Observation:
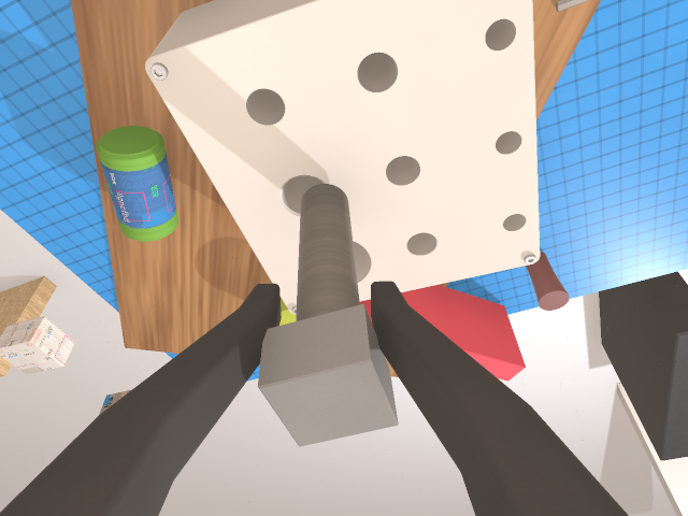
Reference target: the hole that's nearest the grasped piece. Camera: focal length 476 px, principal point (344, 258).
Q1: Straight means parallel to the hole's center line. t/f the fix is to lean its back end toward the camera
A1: false
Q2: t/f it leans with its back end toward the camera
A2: true
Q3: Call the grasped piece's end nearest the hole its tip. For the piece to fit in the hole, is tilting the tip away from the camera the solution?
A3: No
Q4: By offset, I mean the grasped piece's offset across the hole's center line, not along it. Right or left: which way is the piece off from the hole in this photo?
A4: It's off to the right.
